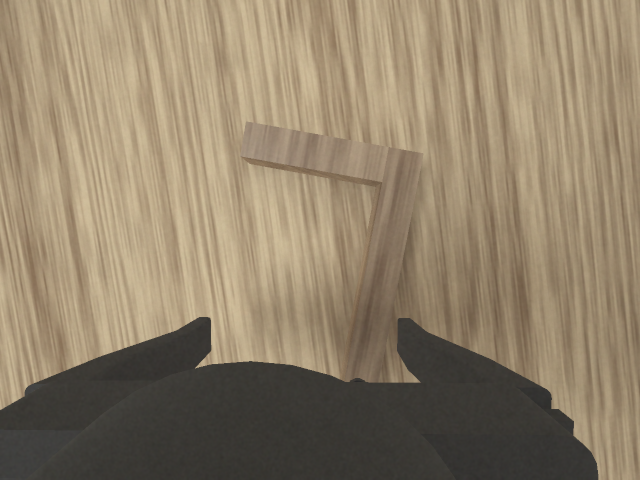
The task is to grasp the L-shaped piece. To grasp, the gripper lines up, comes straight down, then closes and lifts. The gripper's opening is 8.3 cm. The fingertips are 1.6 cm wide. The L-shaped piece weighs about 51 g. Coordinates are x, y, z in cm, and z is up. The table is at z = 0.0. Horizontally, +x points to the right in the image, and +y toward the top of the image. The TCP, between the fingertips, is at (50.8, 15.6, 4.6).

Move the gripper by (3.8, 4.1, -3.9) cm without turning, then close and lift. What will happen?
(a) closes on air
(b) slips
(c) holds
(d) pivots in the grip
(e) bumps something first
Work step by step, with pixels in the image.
Open fingertips: (302, 238) and (453, 238)
Their height above the table: 0.7 cm
Way in: clear.
The fingers overlap it by 1.5 cm from their tips.
Width at the pads: 1.9 cm
Once gripped, the pads press on it head-on.
Weight: about 51 g
Center of mass: (355, 240), 1.6 cm horizontally from the middle of where it's gripped
The pads can hold that.
Answer: c

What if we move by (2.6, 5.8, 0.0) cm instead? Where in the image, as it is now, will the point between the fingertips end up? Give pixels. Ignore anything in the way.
(362, 203)

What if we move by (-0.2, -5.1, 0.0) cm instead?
(300, 446)
